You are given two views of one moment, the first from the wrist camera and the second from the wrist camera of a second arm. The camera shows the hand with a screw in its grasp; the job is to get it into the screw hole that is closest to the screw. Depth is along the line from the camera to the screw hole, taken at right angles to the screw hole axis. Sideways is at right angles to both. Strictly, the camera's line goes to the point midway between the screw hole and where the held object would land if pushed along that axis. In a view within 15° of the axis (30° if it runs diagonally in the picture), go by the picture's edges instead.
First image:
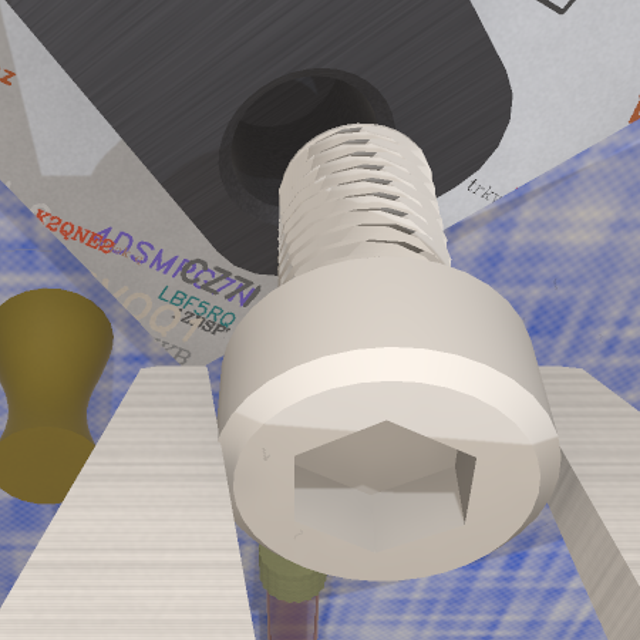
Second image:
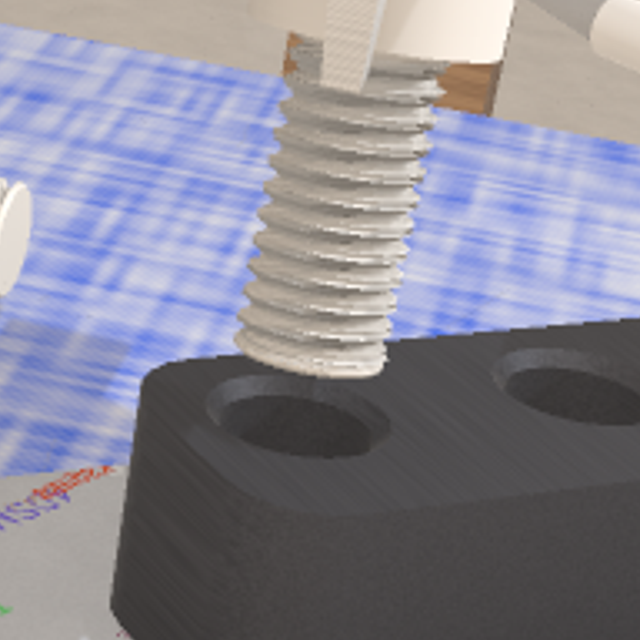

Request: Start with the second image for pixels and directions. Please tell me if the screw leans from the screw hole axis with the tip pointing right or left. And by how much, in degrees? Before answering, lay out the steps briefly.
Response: Tip at (307, 357)
30 mm back along its center line: (357, 114)
If it were straight, that would be at (350, 122)
The difference has a component of 5.4 px right
At about 8.33 px/mm, that's 5.4 / 8.33 = 0.6 mm
Its tail end leans asin(0.6 / 30) = 1° that way, so its tip points left
Answer: 1 degree left
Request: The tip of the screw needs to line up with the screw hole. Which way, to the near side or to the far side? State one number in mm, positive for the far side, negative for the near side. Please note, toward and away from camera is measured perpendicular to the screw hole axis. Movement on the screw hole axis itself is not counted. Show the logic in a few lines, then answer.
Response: The second image: tip at (307, 357), screw hole at (298, 415)
The first image: tip at (354, 188), screw hole at (306, 152)
Let g be the gap along the axis, d the offset away from the second image's camera, and s the offset to the right in the second image
s ≈ -0.2 mm
In the second image it looks 7.3 mm out along the axis: 0.91 g + 0.41 d = 7.3
In the first image it looks 4.2 mm across the axis (right is positive): -0.93 d + 0.36 s = 4.2
Solving: g = 10.1 mm, d = -4.6 mm
Answer: 4.6
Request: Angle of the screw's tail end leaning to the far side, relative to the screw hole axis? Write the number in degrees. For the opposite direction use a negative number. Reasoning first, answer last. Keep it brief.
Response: If it were straight, the screw would be seen about 67° from end-on
It's seen about 77° from end-on
Its tail end leans 77 - 67 = 10° to the far side, so its tip points to the near side
Answer: 10
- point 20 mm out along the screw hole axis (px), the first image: (334, 231)
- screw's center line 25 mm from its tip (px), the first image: (363, 300)
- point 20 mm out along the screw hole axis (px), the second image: (325, 268)
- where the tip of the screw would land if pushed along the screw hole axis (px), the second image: (294, 429)
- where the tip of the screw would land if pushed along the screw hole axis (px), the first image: (338, 151)
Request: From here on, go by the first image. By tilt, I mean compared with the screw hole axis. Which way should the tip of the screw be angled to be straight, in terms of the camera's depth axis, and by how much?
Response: Toward the camera, 5°
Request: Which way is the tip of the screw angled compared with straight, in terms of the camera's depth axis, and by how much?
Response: Away from the camera, 5°
